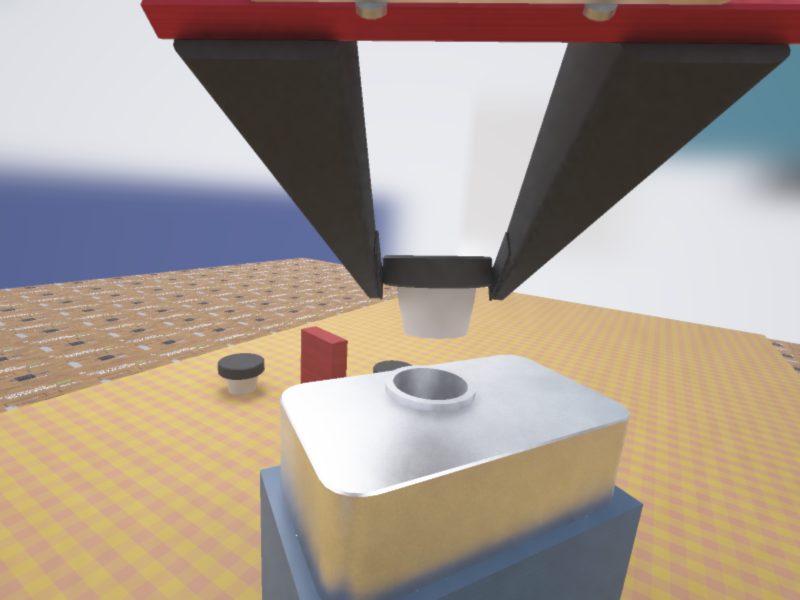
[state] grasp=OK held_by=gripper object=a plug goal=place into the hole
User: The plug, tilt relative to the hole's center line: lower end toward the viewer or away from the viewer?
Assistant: toward

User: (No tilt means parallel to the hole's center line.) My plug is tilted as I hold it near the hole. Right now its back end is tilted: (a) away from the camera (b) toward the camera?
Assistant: a

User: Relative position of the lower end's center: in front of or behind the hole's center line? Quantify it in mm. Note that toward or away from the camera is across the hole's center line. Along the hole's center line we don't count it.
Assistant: 2.9 mm in front

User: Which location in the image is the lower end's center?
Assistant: (435, 332)

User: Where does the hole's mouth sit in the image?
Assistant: (430, 382)

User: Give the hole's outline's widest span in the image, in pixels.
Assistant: 75

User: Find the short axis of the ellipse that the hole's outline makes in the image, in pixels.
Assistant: 31

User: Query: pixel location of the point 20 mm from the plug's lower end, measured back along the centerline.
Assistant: (436, 283)

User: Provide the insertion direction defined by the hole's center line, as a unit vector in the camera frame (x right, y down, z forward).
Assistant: [-0.07, 0.97, 0.24]

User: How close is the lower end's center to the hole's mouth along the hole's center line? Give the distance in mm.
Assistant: 23.1 mm

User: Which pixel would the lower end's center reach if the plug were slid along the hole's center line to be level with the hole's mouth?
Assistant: (430, 385)

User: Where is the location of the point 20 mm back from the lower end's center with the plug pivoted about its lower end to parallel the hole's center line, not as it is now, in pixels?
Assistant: (439, 284)
